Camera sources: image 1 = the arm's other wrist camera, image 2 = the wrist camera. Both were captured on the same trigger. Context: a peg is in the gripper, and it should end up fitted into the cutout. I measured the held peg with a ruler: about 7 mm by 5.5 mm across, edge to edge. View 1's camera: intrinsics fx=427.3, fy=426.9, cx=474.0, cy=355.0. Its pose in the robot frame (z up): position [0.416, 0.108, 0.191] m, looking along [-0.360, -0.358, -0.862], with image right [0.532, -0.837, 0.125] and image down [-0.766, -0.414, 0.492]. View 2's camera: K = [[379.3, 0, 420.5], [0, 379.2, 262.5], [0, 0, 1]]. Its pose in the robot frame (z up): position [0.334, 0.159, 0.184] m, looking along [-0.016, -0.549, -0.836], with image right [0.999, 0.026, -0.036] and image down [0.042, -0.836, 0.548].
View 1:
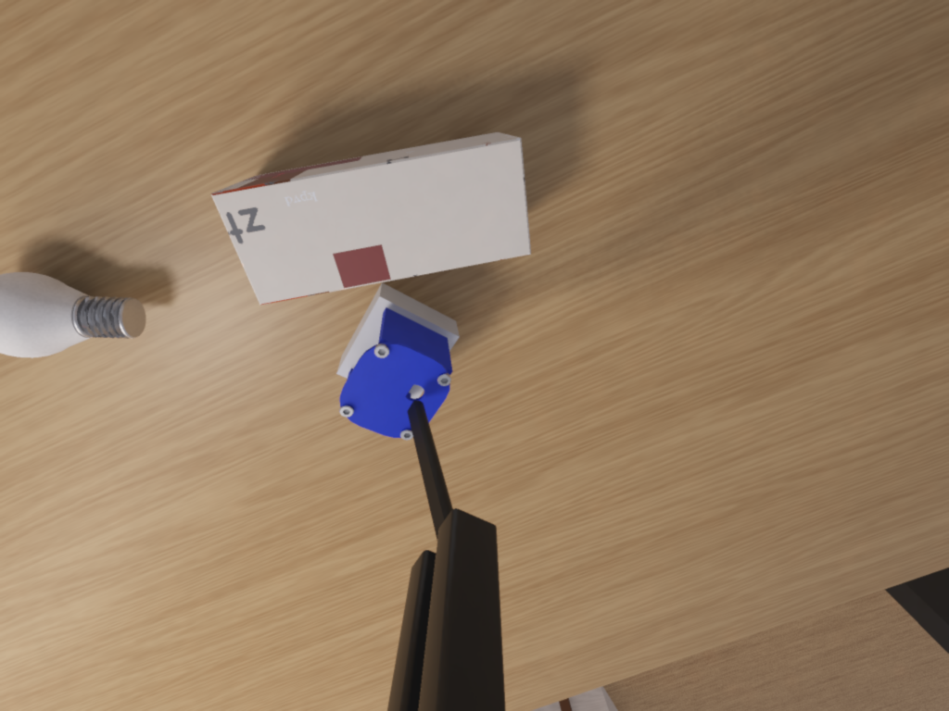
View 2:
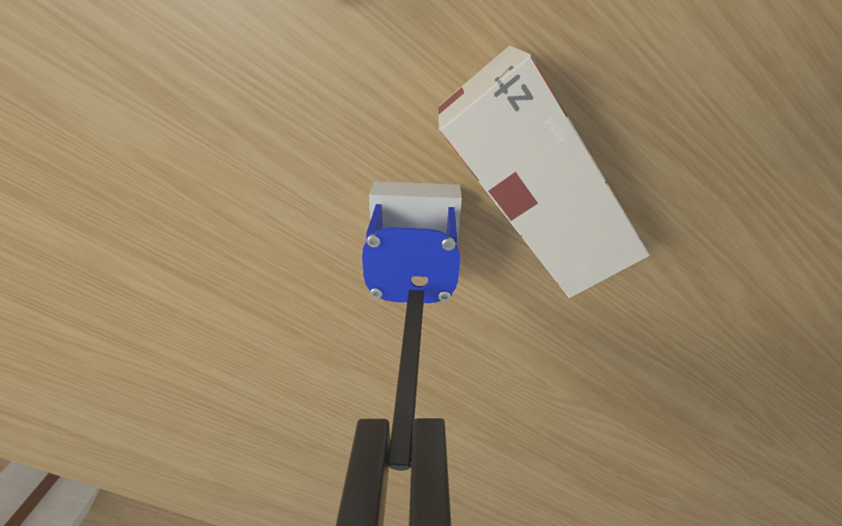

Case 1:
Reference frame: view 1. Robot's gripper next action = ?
Tilt the peg's tail end 10° left and 7° closer to the camera, pivoting on its tip. Roll it 3° clockwise, as seen from its tail end. Move the peg 1.2 mm closer to the camera. Then guide it straight in.
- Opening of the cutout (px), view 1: (414, 393)
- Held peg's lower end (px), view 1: (414, 406)
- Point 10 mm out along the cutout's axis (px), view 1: (414, 408)
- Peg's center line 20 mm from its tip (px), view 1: (424, 444)
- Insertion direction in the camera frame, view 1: [-0.13, -0.49, 0.86]
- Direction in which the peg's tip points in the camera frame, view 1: [-0.28, -0.59, 0.76]
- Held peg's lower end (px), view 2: (416, 292)
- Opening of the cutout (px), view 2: (419, 281)
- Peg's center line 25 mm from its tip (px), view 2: (411, 342)
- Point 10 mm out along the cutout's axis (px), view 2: (418, 295)
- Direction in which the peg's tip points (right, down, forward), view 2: [0.07, -0.71, 0.71]
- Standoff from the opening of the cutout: 7.3 mm
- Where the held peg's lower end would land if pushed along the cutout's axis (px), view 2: (417, 282)
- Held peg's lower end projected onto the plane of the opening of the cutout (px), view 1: (414, 395)
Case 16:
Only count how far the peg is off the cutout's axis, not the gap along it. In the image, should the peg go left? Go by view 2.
No
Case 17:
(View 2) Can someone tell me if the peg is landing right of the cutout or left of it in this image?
It's landing left of it.
